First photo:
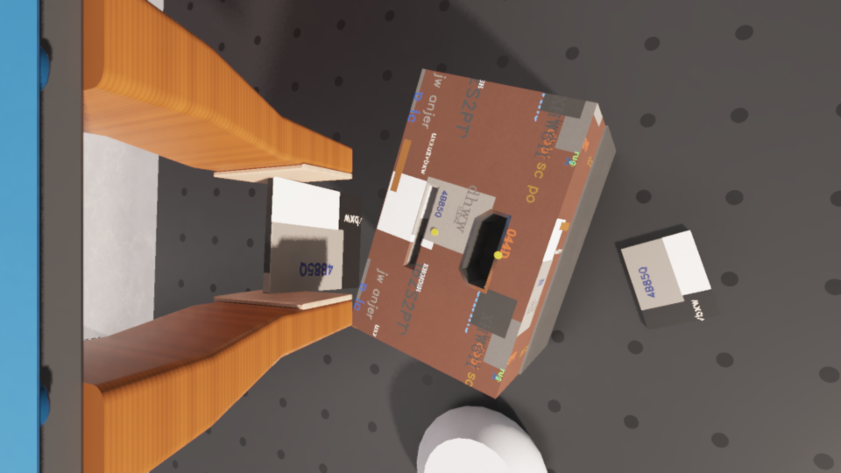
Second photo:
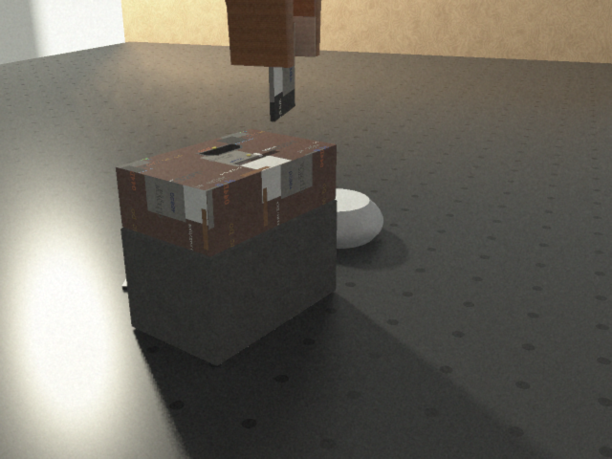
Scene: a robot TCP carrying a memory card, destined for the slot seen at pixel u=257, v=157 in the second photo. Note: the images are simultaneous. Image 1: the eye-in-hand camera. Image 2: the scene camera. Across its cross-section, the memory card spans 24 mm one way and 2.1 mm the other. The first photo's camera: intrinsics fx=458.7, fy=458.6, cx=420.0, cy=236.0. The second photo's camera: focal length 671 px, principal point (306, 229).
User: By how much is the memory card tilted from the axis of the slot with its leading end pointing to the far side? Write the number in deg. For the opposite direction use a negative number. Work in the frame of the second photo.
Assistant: 4
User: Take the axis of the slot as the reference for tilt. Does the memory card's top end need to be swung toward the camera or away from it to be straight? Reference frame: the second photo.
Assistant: The top end needs to be swung away from the camera.
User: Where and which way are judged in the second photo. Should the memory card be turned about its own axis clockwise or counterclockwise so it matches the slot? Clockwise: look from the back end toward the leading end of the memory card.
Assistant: Clockwise
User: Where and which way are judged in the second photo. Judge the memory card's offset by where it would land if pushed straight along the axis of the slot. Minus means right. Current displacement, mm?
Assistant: -11.0 mm
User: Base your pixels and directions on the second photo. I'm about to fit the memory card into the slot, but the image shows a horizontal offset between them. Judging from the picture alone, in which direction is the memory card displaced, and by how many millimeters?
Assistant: Right, 11.0 mm.
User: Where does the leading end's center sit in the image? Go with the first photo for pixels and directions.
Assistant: (357, 242)
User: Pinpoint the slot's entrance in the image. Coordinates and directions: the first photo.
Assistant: (421, 227)
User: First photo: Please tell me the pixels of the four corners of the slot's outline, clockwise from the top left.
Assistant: (429, 185), (437, 187), (412, 267), (405, 264)
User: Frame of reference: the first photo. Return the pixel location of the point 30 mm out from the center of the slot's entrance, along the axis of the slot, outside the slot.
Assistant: (365, 224)
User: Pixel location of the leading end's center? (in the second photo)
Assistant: (283, 113)
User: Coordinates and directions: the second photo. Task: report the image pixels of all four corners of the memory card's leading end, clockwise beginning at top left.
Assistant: (270, 121), (290, 106), (295, 106), (275, 122)
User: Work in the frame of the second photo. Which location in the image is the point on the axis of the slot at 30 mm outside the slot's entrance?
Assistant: (255, 84)
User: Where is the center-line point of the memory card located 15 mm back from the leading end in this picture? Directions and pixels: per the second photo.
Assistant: (282, 77)
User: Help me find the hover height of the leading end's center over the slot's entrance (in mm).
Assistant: 18.0 mm
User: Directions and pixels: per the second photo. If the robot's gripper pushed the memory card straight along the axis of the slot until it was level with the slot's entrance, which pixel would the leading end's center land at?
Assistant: (283, 156)
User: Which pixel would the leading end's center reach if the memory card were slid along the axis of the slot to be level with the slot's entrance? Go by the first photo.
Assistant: (390, 241)
